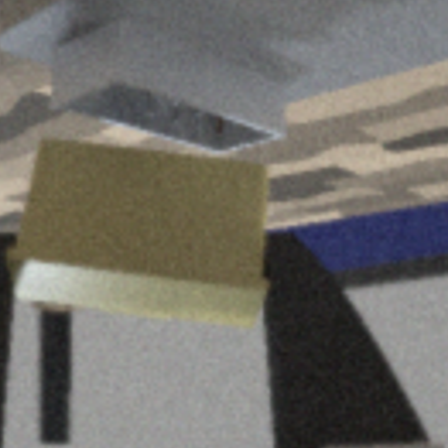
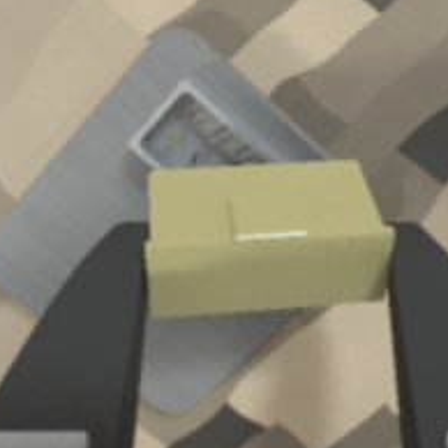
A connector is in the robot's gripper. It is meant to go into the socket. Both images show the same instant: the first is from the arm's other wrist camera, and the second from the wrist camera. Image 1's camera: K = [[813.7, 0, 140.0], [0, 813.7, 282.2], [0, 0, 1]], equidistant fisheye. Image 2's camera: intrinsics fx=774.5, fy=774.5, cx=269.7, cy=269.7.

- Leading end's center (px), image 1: (152, 172)
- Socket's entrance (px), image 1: (175, 121)
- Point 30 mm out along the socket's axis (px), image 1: (177, 290)
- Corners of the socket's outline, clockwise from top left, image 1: (61, 107), (119, 83), (277, 136), (218, 151)
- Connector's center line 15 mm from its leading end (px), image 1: (141, 248)
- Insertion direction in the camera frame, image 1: [0.00, -0.99, 0.12]
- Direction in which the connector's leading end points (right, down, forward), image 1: [0.13, -0.90, 0.43]
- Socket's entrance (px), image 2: (235, 183)
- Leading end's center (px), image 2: (255, 196)
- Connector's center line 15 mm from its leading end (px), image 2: (264, 245)
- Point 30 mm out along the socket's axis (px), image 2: (228, 232)
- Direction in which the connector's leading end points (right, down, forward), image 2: [-0.13, -0.64, 0.76]
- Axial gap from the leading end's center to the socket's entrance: 9.4 mm
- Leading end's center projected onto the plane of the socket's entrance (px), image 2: (255, 183)
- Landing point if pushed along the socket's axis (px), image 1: (152, 121)
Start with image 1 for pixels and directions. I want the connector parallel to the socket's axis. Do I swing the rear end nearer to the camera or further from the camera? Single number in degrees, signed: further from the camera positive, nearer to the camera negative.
19
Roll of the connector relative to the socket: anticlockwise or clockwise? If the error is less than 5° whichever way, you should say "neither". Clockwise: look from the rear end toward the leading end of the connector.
Anticlockwise
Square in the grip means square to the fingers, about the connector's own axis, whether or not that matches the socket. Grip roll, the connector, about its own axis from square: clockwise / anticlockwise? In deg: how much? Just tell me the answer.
1° clockwise
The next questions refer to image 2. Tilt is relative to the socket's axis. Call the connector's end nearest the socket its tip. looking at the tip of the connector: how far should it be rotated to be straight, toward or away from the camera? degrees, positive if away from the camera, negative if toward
+17°
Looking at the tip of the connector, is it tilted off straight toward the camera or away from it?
Toward
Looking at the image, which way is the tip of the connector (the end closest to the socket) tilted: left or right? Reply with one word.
left
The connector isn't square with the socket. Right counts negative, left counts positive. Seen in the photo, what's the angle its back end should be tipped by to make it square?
10°
